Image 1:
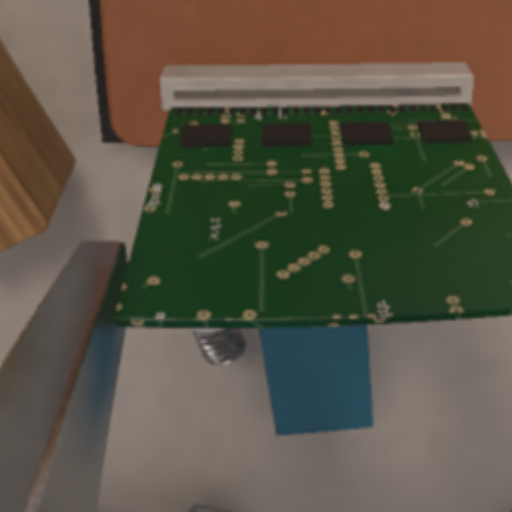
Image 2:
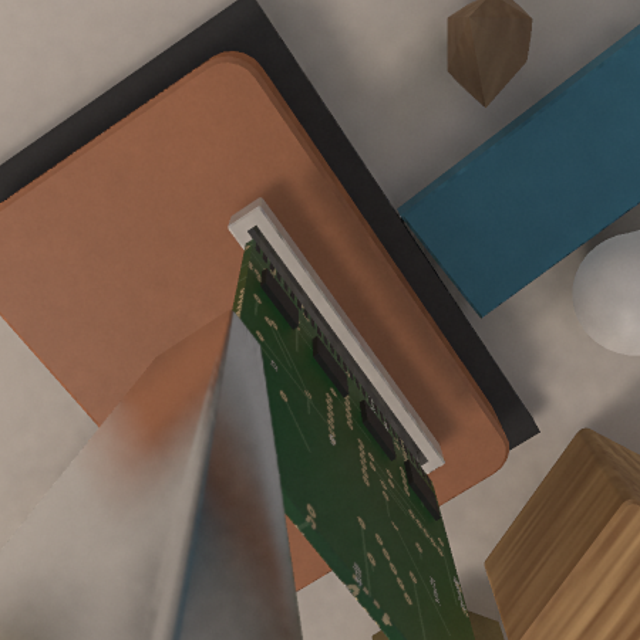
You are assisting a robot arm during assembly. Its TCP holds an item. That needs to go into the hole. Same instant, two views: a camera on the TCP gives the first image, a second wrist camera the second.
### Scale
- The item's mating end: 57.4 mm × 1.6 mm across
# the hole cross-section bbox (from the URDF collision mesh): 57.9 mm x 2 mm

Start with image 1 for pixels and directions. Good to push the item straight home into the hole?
Yes. It's lined up and straight, so push it straight in.
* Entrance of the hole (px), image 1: (318,93)
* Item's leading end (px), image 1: (320,109)
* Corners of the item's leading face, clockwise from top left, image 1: (174,106), (464,102), (463,109), (174,114)
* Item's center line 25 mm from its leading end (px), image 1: (329,172)
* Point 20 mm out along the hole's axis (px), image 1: (323,138)
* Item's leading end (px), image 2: (344,369)
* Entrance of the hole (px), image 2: (343,352)
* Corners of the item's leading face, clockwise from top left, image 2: (248,247), (256,242), (430,478), (422,482)
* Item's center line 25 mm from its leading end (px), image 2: (352,438)
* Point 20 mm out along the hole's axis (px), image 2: (349,401)
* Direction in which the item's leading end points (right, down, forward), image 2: [-0.08, -0.33, 0.94]
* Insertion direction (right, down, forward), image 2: [-0.09, -0.33, 0.94]
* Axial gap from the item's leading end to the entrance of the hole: 7.5 mm
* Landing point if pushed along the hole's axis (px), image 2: (342,352)
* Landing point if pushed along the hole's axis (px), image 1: (318,93)
